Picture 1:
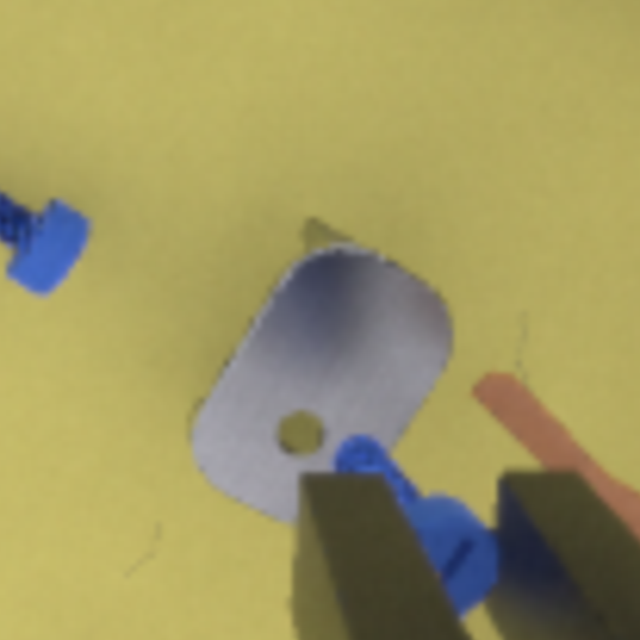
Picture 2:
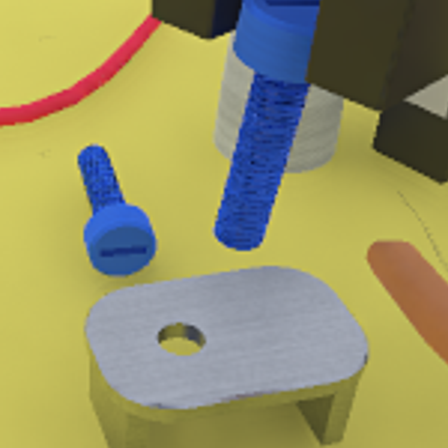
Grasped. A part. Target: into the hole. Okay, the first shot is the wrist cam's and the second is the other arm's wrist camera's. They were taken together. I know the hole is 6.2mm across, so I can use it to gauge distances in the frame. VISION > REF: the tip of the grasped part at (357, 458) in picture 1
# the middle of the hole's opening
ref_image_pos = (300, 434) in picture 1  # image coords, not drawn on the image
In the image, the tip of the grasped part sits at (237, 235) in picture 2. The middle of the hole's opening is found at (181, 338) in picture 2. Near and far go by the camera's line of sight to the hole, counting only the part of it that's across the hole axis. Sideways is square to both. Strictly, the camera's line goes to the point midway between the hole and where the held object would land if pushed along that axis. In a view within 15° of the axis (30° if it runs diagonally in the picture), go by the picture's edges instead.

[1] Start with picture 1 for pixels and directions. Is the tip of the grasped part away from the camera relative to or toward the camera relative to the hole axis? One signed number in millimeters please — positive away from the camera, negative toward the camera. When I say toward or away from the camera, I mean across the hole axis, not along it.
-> -1.8
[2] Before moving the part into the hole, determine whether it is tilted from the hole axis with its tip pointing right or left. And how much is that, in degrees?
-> 6° left
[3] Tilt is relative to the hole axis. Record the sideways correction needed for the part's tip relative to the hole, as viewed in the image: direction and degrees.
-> Right, 6°
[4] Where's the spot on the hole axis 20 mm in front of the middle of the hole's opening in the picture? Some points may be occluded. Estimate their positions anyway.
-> (328, 502)
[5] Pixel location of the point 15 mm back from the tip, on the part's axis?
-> (400, 512)
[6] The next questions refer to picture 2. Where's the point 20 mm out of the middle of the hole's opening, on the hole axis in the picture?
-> (195, 210)
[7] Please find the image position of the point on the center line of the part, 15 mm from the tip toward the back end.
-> (268, 128)
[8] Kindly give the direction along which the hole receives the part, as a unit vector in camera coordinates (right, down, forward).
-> [0.02, 0.77, 0.64]
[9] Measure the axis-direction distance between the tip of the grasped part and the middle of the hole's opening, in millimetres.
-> 16.5
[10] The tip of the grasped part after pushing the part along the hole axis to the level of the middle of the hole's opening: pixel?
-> (222, 339)
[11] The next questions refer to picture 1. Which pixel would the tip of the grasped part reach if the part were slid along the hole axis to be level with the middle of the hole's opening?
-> (332, 405)
